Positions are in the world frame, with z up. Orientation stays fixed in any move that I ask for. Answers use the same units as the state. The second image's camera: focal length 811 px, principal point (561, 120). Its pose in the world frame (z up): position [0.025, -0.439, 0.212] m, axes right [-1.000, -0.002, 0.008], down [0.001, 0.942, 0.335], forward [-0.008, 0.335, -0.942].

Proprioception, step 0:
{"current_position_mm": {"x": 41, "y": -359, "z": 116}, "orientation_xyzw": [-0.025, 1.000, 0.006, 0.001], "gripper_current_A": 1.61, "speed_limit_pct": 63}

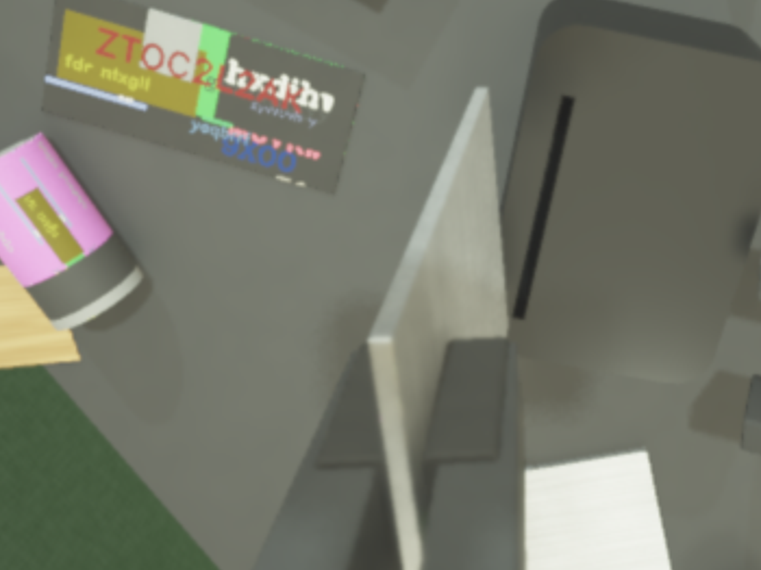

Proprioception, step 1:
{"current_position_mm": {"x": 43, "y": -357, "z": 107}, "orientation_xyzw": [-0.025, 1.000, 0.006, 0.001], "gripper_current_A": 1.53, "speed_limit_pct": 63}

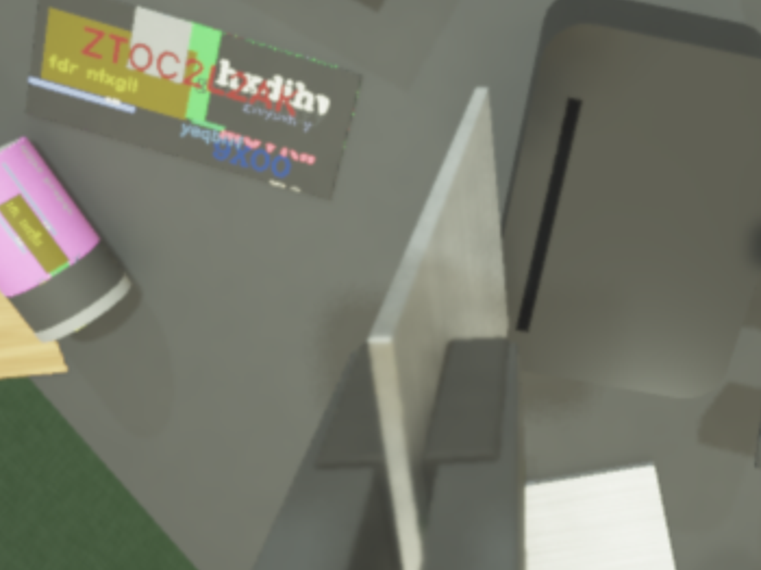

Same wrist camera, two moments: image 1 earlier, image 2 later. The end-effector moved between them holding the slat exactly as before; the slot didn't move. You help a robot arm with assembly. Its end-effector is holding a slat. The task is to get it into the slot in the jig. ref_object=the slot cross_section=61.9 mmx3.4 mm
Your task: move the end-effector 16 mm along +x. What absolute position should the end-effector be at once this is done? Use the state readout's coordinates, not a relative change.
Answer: {"x": 59, "y": -357, "z": 107}
